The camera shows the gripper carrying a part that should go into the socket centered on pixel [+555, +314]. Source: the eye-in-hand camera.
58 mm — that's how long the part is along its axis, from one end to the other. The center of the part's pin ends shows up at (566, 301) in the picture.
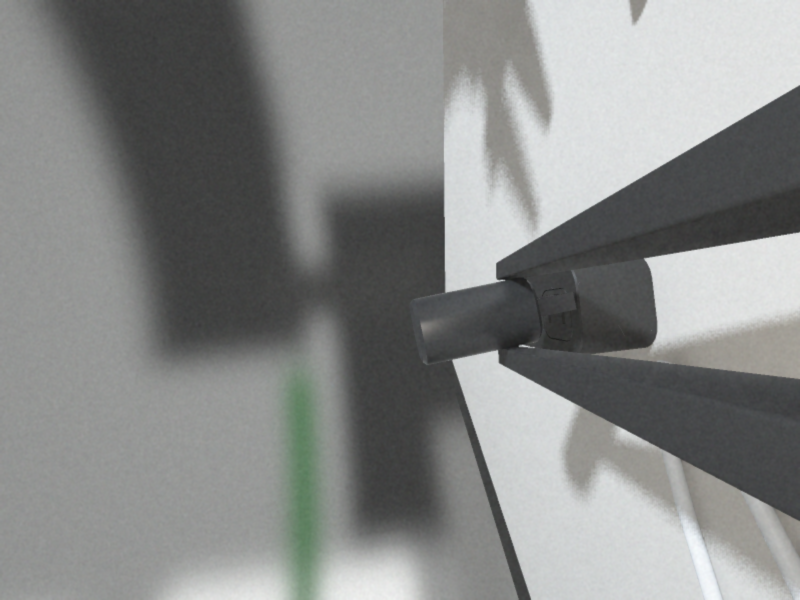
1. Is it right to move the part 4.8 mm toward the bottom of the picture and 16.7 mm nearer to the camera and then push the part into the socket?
Not yet. That move goes the wrong way. Tilt the part's back end 5.2 degrees toward the top of the picture, pivoting on its tip. Shift the part 4.8 mm toward the bottom of the picture and 16.7 mm further from the camera. Then push it straight in.
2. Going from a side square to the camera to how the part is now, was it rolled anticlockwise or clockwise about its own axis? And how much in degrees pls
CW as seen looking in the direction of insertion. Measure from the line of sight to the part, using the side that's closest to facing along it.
3.7 degrees clockwise
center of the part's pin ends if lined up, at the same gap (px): (549, 315)
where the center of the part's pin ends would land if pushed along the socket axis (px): (573, 300)
